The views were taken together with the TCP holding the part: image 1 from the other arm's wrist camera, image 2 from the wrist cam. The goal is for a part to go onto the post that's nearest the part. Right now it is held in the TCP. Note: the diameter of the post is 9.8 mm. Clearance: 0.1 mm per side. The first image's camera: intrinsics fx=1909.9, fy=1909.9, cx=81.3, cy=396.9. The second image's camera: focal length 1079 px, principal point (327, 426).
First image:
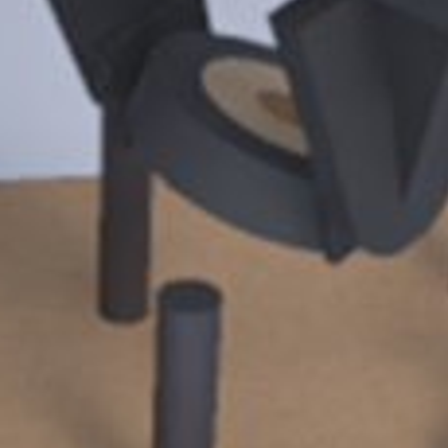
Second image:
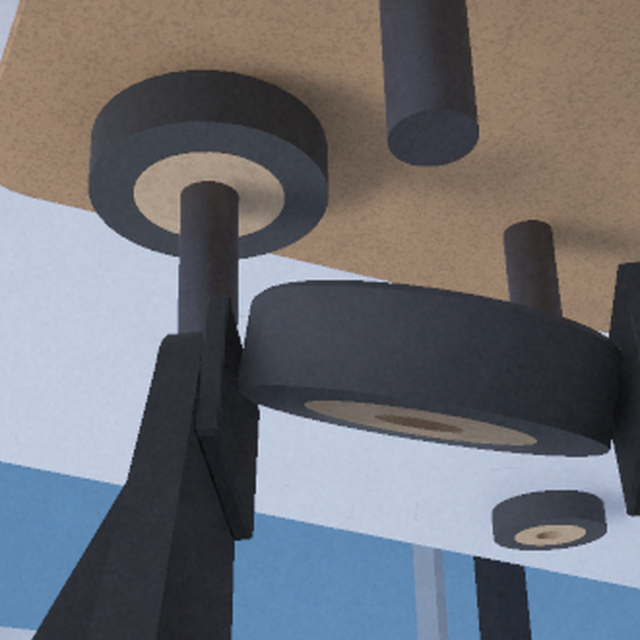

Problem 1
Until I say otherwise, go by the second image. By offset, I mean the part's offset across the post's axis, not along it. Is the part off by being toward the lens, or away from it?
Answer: Away from the lens, 10.9 mm.

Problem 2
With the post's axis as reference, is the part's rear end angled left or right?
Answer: Left

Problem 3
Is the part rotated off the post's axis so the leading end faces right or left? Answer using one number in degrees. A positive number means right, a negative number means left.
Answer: +13

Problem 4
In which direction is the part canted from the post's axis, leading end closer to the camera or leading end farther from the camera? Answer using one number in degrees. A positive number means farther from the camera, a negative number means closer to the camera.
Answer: -16

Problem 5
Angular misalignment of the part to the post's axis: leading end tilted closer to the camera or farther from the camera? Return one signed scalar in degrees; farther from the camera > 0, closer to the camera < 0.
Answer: -16

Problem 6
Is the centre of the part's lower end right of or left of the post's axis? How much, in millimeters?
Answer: Left, 1.4 mm

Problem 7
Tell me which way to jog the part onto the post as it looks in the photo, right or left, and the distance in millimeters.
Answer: Right, 1.4 millimeters

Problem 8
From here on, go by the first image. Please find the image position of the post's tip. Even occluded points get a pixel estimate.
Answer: (189, 295)

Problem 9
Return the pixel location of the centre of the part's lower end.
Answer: (256, 171)

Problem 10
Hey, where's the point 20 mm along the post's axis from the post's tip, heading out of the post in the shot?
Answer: (194, 173)

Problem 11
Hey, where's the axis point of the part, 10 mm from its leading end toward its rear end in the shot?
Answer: (285, 112)

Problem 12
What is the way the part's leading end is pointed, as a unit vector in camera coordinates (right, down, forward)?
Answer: [-0.35, 0.77, 0.54]

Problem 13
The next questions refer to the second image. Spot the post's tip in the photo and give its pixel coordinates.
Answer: (433, 139)

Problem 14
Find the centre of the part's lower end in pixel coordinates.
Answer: (434, 328)

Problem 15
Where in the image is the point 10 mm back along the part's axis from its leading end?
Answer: (420, 417)

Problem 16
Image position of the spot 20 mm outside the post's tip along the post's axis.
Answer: (446, 304)

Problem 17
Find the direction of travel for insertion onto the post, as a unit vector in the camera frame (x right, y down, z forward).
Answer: [-0.03, -0.92, 0.38]

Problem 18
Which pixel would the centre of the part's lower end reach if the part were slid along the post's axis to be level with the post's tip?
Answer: (425, 198)

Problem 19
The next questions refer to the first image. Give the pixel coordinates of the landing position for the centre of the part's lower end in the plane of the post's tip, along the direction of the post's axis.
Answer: (250, 274)
